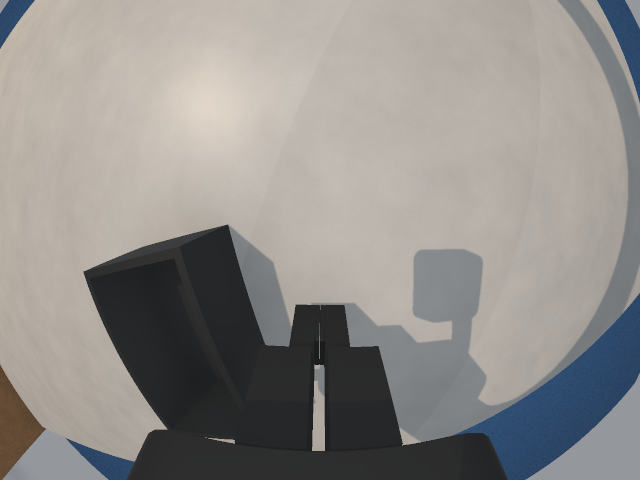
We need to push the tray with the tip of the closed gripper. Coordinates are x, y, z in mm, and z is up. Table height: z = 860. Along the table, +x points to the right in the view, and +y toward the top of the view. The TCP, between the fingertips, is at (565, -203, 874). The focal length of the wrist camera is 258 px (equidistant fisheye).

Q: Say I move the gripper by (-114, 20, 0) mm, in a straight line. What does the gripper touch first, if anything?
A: The tray

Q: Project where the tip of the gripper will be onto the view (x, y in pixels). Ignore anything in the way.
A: (140, 275)

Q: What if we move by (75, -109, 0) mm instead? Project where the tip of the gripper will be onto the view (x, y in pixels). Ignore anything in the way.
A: (413, 426)
